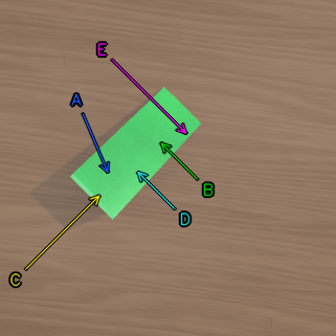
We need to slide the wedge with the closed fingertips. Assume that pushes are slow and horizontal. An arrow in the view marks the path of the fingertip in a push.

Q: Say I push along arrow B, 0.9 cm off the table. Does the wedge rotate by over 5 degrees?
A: Yes.
